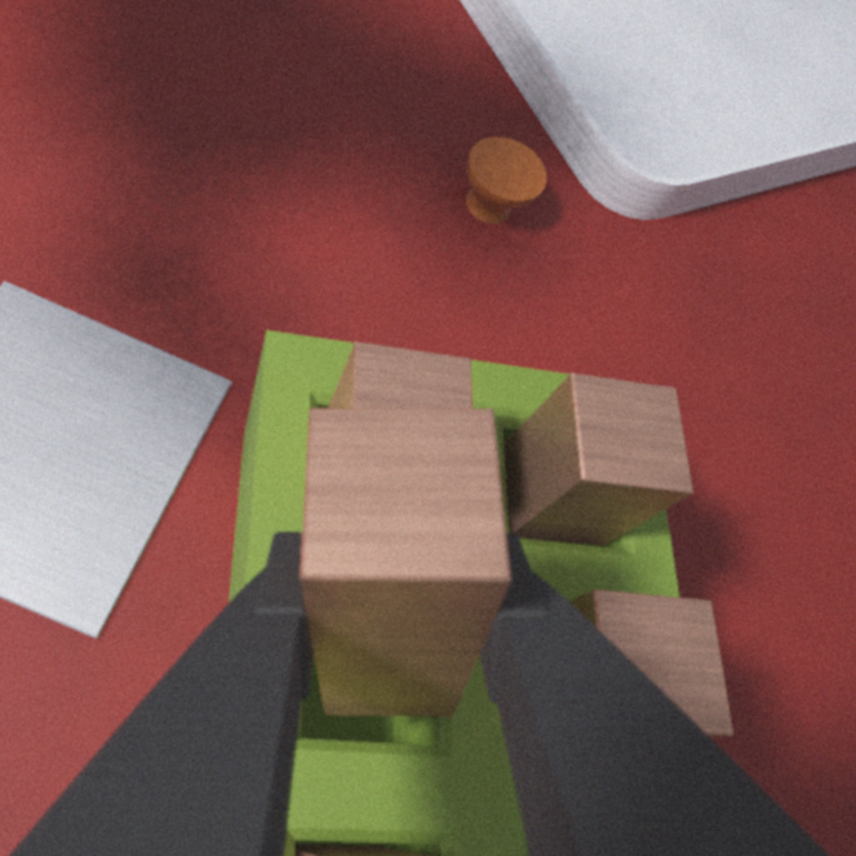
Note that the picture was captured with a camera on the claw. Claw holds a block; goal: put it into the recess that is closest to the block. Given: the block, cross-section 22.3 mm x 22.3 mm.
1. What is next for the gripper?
Swing the block's back end 13° to the right and 7° toward the bottom of the picture, pivoting on its leading end. Move the block 1.7 mm toward the bottom of the picture. Then push it straight in.
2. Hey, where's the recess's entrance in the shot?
(374,668)
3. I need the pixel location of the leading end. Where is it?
(388,653)
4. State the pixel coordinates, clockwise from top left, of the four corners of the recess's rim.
(309,593), (439,605), (442,745), (302,737)
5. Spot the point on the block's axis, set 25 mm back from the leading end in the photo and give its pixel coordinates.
(392,604)
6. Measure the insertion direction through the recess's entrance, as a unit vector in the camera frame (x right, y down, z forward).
[-0.20, 0.39, 0.90]
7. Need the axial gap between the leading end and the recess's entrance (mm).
5.4
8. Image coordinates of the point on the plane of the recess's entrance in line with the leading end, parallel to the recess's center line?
(380,658)
